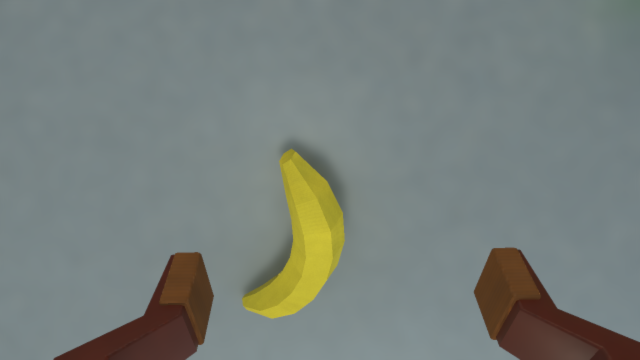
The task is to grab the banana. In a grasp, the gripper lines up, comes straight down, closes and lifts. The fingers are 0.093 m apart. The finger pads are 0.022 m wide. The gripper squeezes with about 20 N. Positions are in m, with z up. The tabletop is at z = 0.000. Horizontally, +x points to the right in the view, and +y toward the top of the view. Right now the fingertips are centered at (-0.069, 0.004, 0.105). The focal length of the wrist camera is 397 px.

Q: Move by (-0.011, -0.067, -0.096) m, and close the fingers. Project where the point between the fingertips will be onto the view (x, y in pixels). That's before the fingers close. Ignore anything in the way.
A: (313, 212)

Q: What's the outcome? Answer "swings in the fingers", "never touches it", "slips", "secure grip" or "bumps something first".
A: secure grip

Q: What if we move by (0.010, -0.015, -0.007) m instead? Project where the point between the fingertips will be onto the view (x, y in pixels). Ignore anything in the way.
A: (368, 282)

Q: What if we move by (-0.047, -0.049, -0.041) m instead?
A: (241, 266)

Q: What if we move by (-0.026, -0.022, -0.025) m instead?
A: (279, 258)

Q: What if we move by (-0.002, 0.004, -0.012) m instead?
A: (337, 238)
